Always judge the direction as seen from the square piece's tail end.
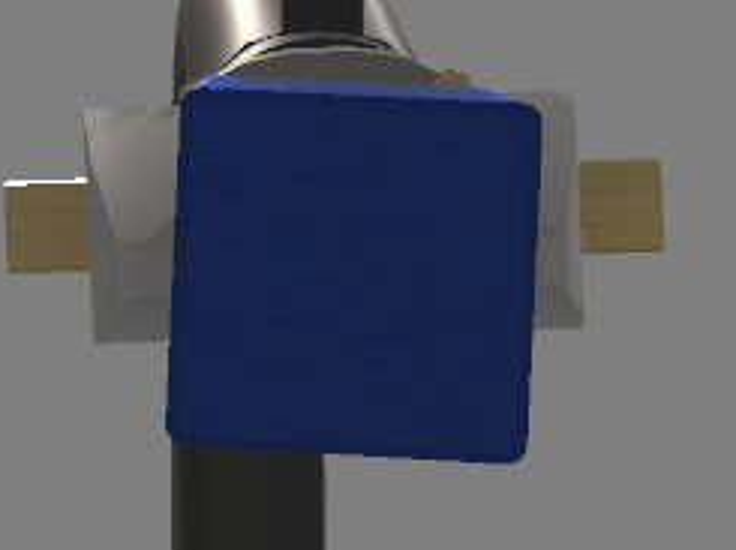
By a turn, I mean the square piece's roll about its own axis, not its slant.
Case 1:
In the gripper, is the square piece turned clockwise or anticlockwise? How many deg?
5 deg anticlockwise
